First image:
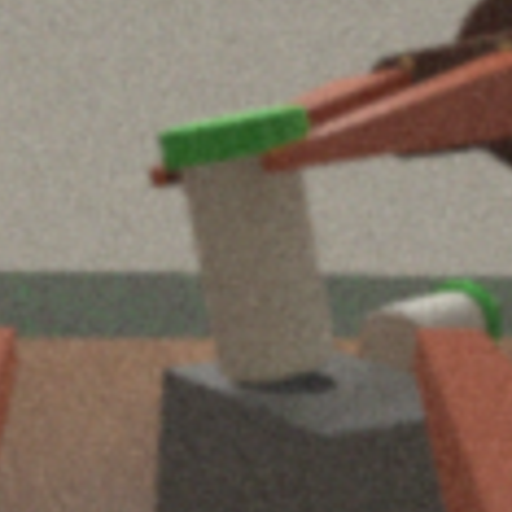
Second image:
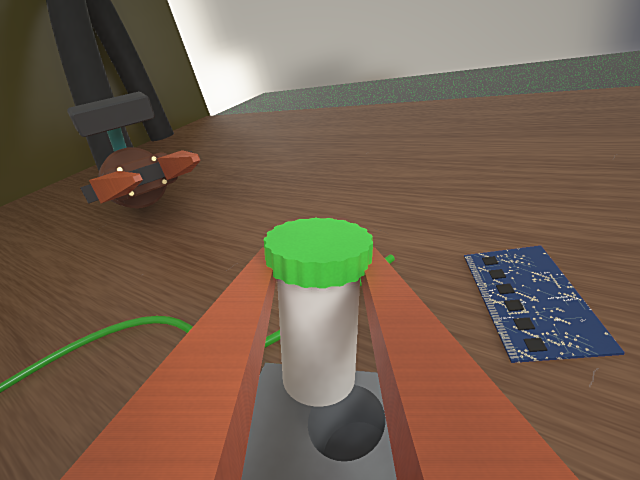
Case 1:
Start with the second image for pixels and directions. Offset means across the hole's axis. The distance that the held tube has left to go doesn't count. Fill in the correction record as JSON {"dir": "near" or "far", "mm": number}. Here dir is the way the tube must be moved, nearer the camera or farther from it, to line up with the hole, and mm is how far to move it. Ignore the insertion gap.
{"dir": "near", "mm": 15}

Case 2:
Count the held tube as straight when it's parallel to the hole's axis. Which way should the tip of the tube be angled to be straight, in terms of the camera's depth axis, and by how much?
Away from the camera, 5°

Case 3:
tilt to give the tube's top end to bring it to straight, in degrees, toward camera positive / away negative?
+5°

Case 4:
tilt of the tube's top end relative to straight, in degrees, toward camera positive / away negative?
-5°

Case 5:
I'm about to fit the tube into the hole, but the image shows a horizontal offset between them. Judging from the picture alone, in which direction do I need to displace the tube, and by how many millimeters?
Right, 5 mm.

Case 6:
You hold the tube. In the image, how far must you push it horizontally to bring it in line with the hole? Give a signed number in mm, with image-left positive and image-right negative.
-5 mm

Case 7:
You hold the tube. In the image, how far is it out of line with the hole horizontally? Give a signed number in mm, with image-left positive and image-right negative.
+5 mm

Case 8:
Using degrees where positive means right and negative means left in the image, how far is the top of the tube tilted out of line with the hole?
14°

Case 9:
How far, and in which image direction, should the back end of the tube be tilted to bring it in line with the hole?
14° to the left
